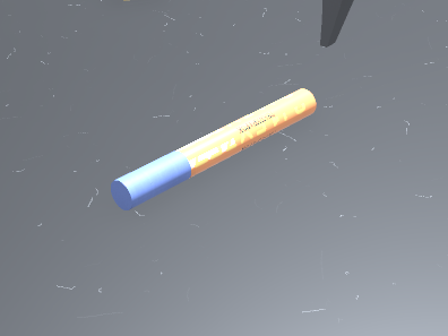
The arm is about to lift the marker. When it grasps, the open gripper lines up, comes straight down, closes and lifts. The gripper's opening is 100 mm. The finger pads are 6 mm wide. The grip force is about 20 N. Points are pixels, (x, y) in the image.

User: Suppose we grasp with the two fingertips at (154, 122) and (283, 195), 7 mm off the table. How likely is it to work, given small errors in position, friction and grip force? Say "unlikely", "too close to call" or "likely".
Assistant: likely
